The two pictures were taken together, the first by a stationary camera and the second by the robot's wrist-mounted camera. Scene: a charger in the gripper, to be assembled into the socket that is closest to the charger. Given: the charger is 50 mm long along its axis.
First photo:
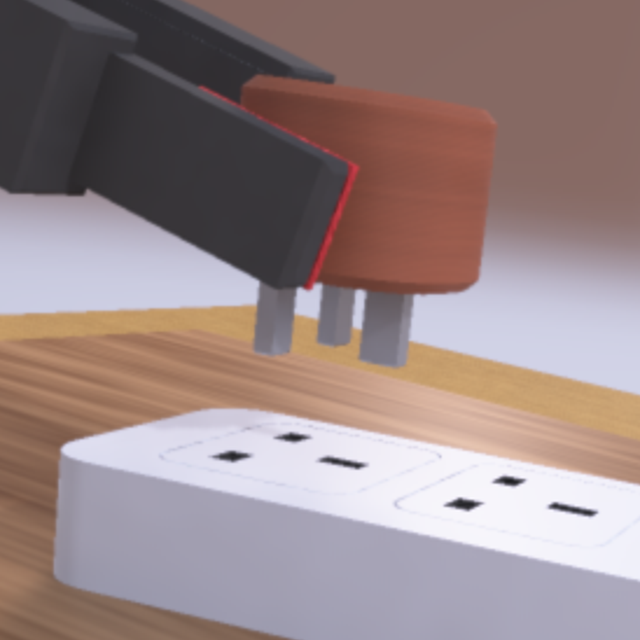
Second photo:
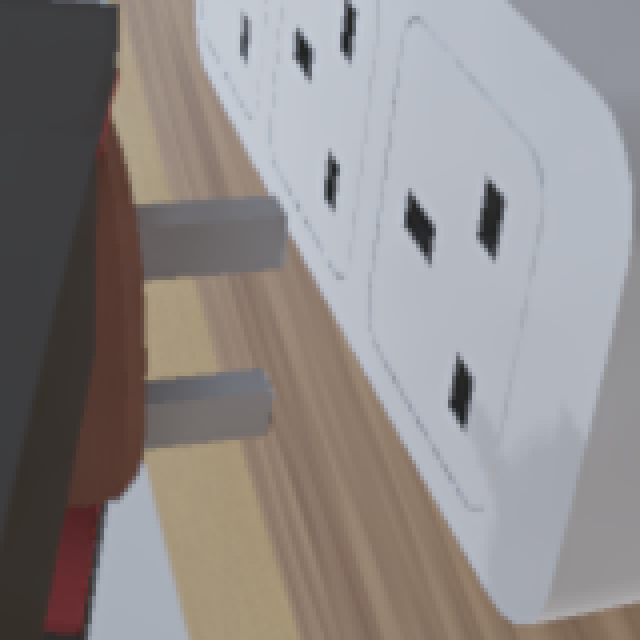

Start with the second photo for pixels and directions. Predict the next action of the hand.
Shift the charger 0.001 m toward the bottom of the picture and 0.006 m toward the viewer. Then push it straight in.
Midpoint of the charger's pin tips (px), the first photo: (347, 357)
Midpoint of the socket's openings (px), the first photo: (307, 455)
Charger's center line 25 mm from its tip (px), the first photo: (360, 227)
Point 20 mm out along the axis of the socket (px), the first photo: (317, 354)
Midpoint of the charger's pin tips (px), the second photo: (252, 268)
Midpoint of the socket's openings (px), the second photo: (442, 261)
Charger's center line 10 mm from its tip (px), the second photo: (161, 276)
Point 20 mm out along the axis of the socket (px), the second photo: (266, 276)
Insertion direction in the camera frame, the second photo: [0.93, -0.03, 0.36]
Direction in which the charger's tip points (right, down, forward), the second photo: [0.93, -0.04, 0.36]
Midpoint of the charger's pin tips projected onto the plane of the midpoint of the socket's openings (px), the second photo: (423, 254)
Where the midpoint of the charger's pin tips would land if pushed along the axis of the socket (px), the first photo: (337, 458)
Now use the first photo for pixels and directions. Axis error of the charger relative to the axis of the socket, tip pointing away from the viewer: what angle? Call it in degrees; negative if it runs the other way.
-1
